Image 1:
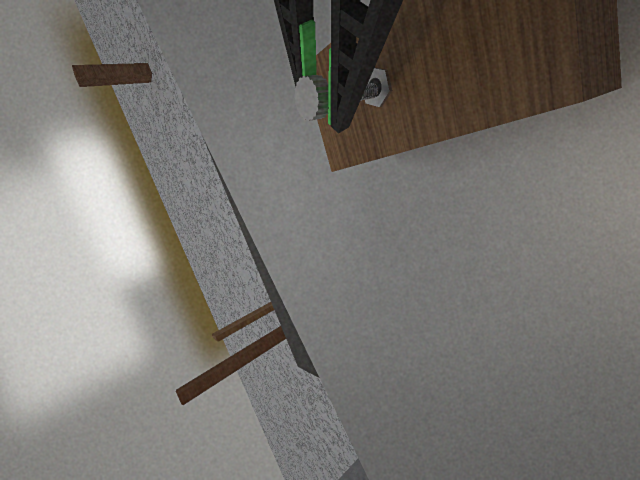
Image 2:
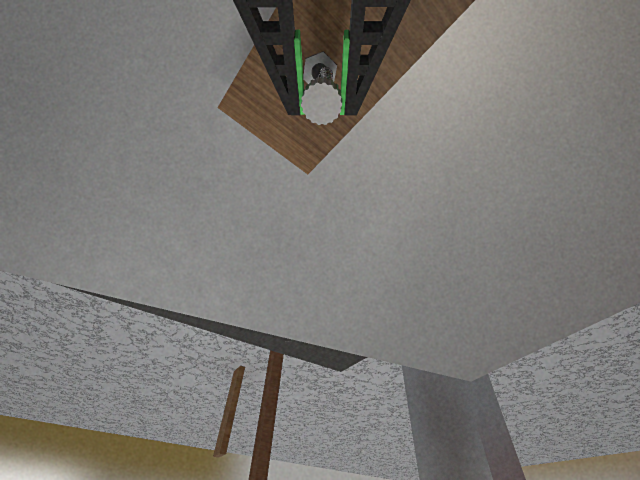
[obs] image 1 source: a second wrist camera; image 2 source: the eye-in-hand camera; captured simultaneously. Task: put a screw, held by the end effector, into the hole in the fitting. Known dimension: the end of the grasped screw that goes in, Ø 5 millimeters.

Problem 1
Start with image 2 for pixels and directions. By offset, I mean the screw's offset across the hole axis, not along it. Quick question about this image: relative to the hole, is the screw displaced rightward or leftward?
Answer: It's displaced rightward.
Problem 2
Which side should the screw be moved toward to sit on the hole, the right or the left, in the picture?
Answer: left
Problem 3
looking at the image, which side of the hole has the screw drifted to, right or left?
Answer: right
